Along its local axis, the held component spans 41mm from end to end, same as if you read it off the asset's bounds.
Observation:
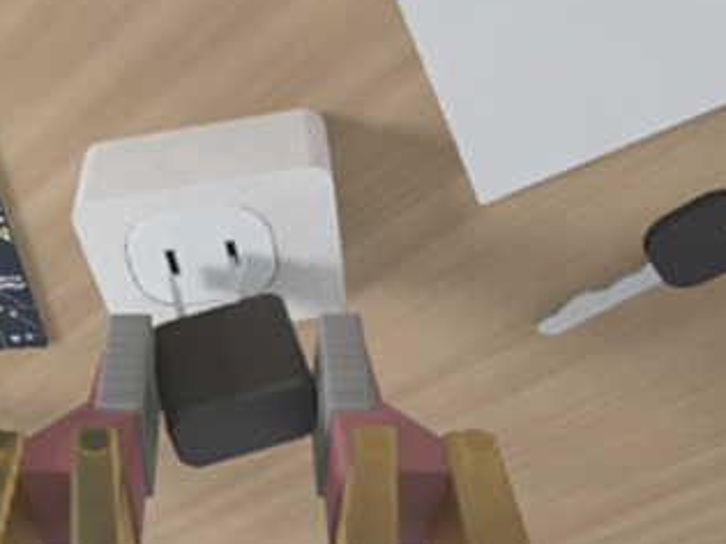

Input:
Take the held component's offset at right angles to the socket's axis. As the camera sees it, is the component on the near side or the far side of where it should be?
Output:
the far side

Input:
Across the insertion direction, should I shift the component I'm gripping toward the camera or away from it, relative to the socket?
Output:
I should shift it toward the camera.

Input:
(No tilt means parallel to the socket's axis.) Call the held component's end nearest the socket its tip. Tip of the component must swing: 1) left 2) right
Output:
2

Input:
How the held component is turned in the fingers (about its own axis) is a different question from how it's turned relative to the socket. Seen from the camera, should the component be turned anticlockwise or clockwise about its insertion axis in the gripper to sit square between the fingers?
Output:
Clockwise
